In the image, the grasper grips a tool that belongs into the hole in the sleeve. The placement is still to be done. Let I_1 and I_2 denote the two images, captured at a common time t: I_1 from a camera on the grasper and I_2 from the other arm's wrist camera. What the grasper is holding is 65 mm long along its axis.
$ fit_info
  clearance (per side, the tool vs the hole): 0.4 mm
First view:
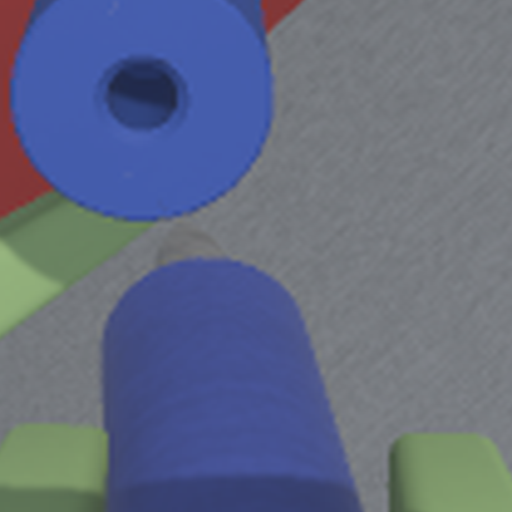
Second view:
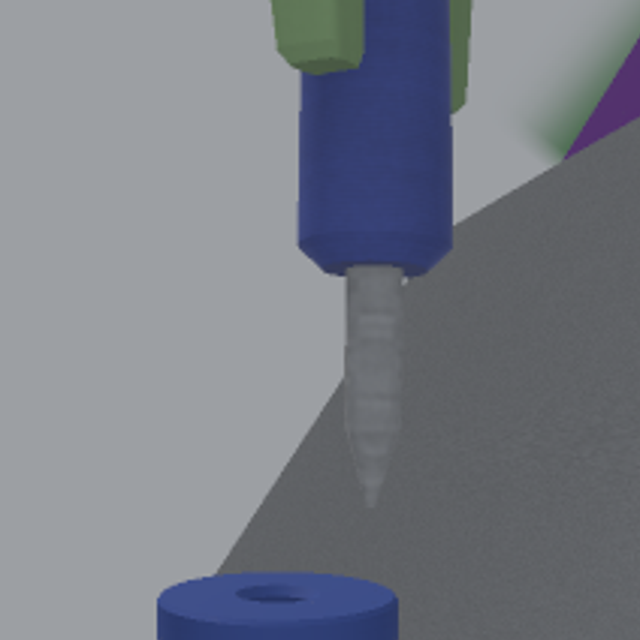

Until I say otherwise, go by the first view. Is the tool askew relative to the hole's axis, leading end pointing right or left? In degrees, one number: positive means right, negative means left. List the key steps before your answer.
Leading end at (183, 223)
30 mm back along its center line: (215, 414)
If it were straight, that would be at (182, 423)
The difference has a component of 33.0 px right
At about 17.46 px/mm, that's 33.0 / 17.46 = 1.9 mm
Its back end leans asin(1.9 / 30) = 4° that way, so its leading end points left
Answer: -4
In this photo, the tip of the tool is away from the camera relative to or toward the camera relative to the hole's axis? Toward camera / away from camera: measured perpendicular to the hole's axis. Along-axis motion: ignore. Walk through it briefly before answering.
The first view: leading end at (183, 223), hole at (141, 100)
The second view: leading end at (370, 507), hole at (277, 593)
Let g be the gap along the axis, d the offset away from the first view's camera, and s the offset to the right in the first view
s ≈ 3.5 mm
In the first view it looks 8.8 mm out along the axis: 0.32 g + 0.95 d - 0.04 s = 8.8
In the second view it looks 7.1 mm out along the axis: 0.98 g - 0.12 d + 0.17 s = 7.1
Solving: g = 7.5 mm, d = 6.9 mm
Answer: away
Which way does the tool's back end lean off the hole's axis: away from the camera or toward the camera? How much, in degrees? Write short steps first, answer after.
Leading end at (183, 223)
30 mm back along its center line: (215, 414)
If it were straight, that would be at (182, 423)
The difference has a component of 9.8 px toward the camera
At about 14.99 px/mm, that's 9.8 / 14.99 = 0.7 mm
Its back end leans asin(0.7 / 30) = 1° that way, so its leading end points away from the camera
Answer: toward, 1°
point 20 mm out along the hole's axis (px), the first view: (133, 197)
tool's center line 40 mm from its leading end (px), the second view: (375, 47)
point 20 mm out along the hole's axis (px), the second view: (277, 356)
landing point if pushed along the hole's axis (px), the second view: (369, 595)
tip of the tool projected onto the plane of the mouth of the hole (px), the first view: (183, 186)
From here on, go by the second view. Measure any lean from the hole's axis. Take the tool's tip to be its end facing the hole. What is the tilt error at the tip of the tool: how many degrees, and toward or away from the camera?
4° toward the camera
